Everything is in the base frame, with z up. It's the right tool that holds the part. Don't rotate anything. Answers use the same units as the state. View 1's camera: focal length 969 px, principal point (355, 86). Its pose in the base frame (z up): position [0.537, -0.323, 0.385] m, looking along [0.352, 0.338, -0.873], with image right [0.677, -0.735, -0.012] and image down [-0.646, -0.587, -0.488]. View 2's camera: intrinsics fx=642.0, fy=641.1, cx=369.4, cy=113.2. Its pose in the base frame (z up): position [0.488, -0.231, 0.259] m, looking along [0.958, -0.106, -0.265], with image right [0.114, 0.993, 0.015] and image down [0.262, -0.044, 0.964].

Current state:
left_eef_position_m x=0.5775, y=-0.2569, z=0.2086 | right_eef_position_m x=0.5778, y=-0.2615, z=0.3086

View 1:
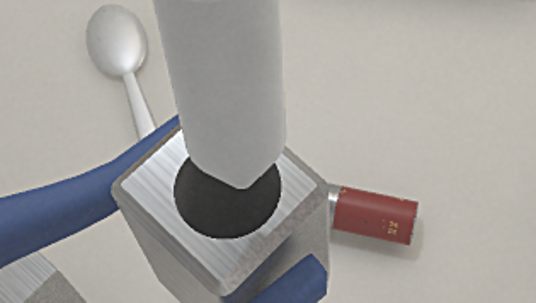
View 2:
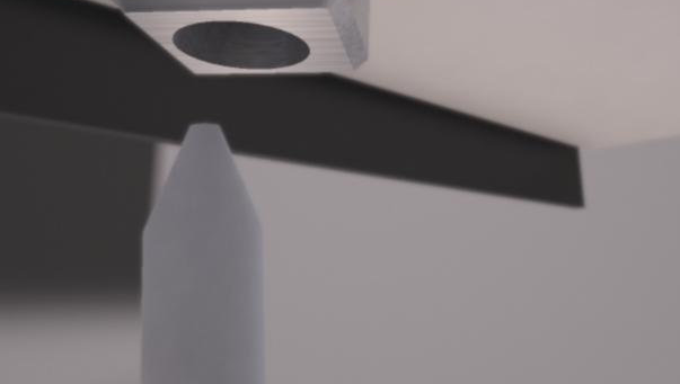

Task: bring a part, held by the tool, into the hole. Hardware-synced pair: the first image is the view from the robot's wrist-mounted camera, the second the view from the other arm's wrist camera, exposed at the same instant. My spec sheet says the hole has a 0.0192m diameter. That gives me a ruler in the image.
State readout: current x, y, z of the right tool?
x=0.5778, y=-0.2615, z=0.3086
